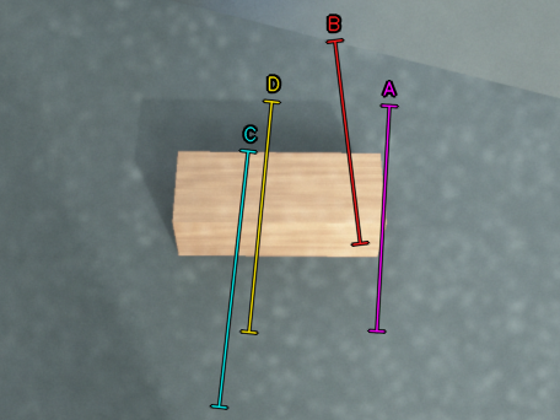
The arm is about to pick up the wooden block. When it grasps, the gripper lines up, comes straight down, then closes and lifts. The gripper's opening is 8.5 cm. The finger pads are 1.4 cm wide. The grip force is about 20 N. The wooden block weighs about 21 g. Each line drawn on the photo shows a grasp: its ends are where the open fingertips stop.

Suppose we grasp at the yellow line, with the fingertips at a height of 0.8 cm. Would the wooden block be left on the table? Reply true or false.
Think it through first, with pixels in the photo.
Open fingertips: (249, 332) and (271, 101)
Way in: clear.
The fingers overlap it by 1.4 cm from their tips.
Width at the pads: 2.5 cm
Once gripped, the pads press on it head-on.
Weight: about 21 g
Center of mass: (278, 204), 0.6 cm horizontally from the middle of where it's gripped
The pads can hold that.
Answer: false
